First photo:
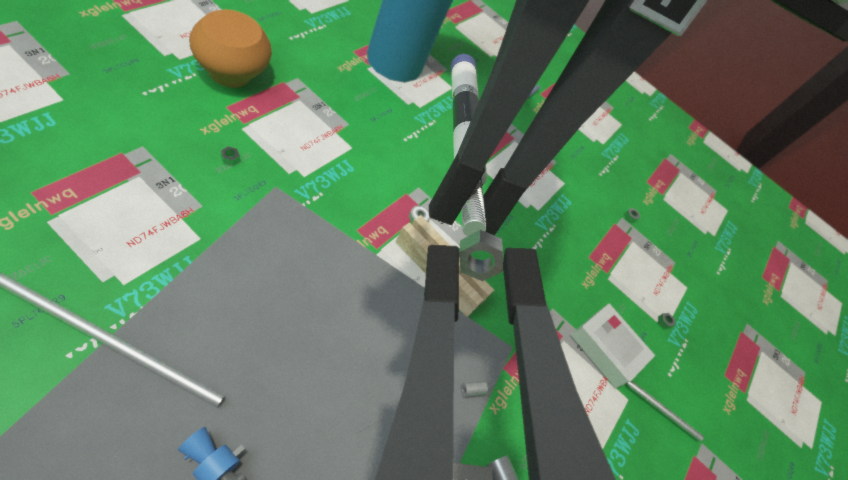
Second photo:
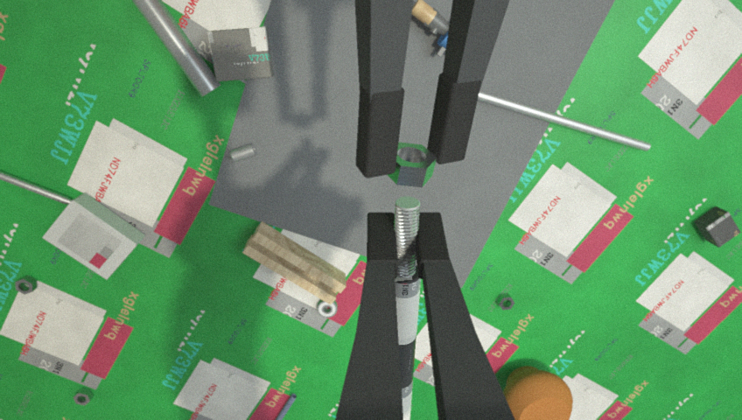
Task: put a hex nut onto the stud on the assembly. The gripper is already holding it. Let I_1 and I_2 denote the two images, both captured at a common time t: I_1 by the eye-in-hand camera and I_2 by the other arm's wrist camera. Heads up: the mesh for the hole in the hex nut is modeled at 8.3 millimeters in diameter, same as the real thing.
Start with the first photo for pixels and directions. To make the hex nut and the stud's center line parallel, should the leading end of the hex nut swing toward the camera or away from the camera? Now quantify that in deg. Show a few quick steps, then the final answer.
If it were straight, the hex nut would be seen about 44° from end-on
It's seen about 35° from end-on
Its rear end leans 44 - 35 = 9° toward the camera, so its leading end points away from the camera
Final answer: Toward, 9°

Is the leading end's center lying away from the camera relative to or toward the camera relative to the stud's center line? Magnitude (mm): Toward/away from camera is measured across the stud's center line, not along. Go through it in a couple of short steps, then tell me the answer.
The first photo: leading end at [481, 249], stud at [474, 229]
The second photo: leading end at [407, 174], stud at [407, 202]
Let g be the gap along the axis, d the offset away from the first photo's camera, and s the offset to the right in the first photo
s ≈ 1.9 mm
In the first photo it looks 6.2 mm out along the axis: 0.66 g + 0.75 d - 0.01 s = 6.2
In the second photo it looks -0.5 mm across the axis (right is positive): -0.6 d - 0.8 s = -0.5
Solving: g = 11.4 mm, d = -1.7 mm
Final answer: Toward, 1.7 mm
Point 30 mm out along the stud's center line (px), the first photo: [479, 298]
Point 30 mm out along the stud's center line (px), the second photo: [412, 110]
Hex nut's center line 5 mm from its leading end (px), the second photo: [410, 160]
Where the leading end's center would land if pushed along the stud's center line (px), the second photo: [405, 206]
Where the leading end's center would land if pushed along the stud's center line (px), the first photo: [479, 225]

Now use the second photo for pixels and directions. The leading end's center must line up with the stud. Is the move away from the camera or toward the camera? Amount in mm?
Away, 2.5 mm

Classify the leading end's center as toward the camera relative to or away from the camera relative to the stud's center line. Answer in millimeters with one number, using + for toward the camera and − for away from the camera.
+2.5

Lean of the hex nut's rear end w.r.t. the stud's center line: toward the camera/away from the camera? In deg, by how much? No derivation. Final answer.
Toward, 5°
